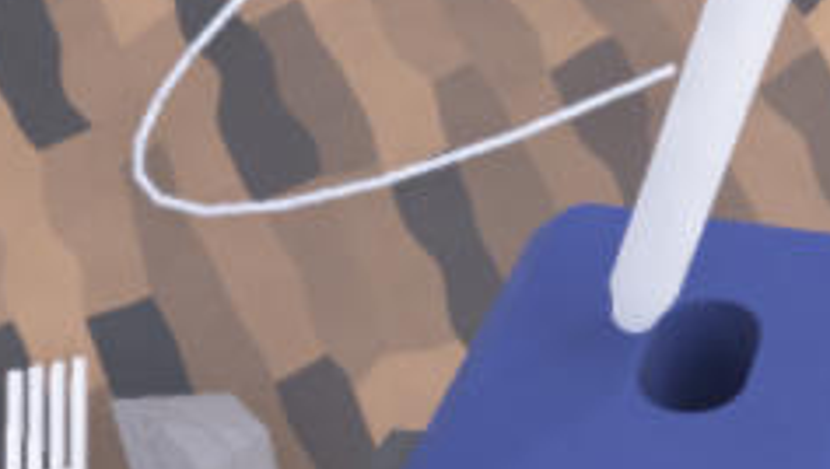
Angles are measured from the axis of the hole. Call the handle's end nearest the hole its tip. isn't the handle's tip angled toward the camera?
no

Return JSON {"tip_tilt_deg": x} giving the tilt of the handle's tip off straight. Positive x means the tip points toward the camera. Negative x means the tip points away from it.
{"tip_tilt_deg": -6}

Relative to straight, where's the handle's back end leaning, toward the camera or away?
It's leaning toward the camera.

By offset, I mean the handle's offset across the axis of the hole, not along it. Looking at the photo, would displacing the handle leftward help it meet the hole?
No

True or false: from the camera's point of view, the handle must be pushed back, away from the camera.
False

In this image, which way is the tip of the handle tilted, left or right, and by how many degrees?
Left, 16 degrees

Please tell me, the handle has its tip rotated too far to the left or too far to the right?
Too far to the left.
